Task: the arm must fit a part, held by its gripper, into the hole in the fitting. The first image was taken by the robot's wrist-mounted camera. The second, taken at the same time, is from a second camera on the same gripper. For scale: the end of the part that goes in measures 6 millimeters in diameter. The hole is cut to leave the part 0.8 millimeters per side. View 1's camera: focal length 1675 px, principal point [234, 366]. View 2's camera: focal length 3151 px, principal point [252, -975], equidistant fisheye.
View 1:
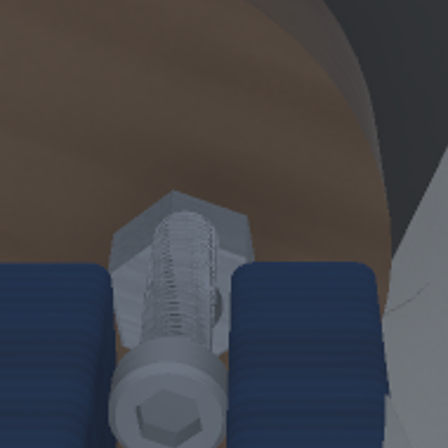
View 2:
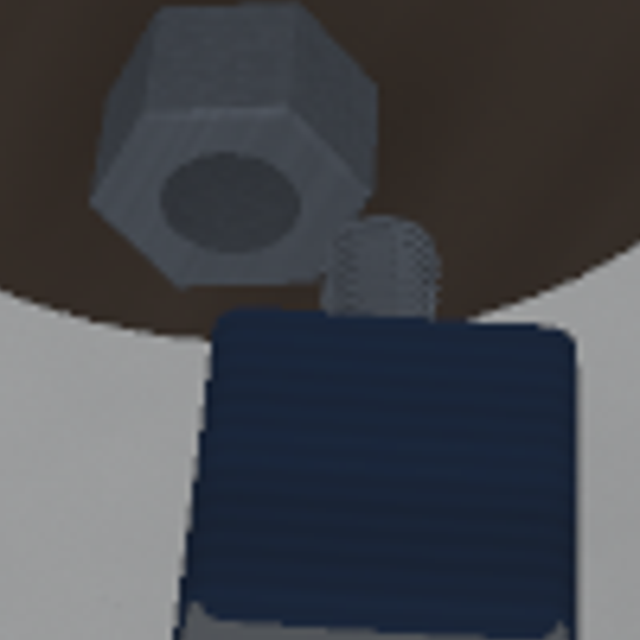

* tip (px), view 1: [186, 239]
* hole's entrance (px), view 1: [183, 304]
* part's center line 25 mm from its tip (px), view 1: [172, 384]
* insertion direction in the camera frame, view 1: [0.01, -0.52, 0.85]
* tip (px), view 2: [381, 253]
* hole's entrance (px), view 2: [230, 203]
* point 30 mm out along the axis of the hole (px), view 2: [183, 623]
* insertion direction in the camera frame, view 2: [0.07, -0.36, 0.93]
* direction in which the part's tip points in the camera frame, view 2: [0.06, -0.35, 0.93]
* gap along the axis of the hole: 3 mm
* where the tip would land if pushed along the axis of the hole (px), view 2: [383, 221]
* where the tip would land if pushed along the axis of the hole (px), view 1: [187, 226]
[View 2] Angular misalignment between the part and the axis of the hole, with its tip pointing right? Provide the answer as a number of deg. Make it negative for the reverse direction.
0
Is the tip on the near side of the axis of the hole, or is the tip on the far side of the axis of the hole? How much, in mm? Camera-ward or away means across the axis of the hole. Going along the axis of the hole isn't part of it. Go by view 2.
0 mm
